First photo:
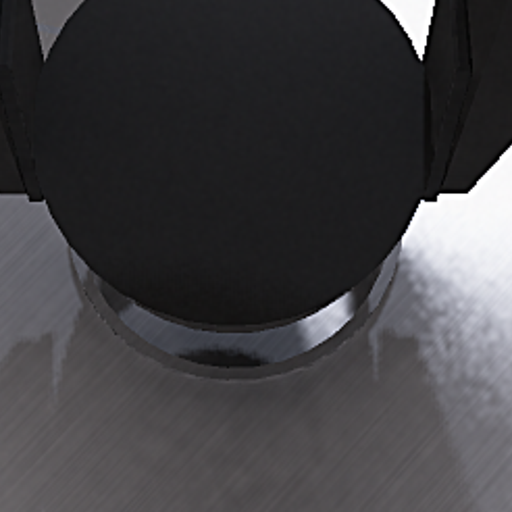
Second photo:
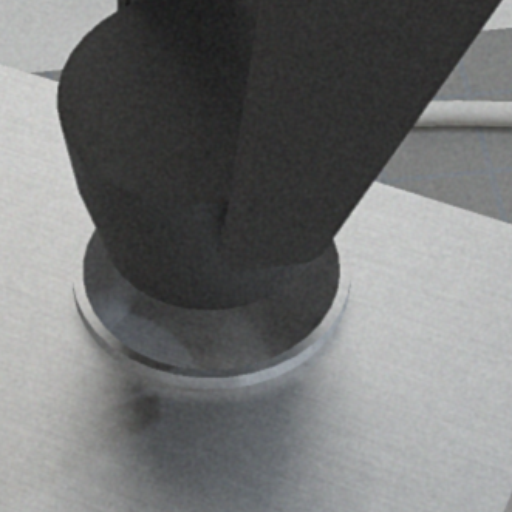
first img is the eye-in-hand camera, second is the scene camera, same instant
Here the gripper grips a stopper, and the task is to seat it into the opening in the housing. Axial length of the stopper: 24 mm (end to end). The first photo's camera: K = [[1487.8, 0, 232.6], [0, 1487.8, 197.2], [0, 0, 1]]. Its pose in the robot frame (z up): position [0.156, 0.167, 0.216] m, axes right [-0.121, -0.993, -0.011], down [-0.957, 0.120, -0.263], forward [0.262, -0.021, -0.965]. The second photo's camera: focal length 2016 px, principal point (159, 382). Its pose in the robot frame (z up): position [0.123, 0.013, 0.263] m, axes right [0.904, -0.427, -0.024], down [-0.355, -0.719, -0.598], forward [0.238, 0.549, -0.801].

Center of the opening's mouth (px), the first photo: (235, 212)
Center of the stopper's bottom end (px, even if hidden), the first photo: (233, 189)
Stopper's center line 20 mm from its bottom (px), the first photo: (233, 137)
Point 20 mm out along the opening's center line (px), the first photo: (233, 158)
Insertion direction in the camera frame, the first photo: [0.01, 0.26, 0.96]
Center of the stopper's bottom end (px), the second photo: (212, 223)
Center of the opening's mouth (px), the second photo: (211, 267)
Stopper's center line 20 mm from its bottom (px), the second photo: (205, 114)
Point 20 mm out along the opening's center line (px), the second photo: (210, 161)
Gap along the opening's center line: 8.4 mm
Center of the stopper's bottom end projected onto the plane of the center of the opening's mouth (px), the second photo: (212, 266)
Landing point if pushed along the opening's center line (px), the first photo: (234, 210)
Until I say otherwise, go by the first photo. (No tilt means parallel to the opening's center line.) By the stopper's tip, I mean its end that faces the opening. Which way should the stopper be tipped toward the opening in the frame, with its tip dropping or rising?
dropping
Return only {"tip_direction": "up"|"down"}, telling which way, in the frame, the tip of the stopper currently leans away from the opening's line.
{"tip_direction": "up"}
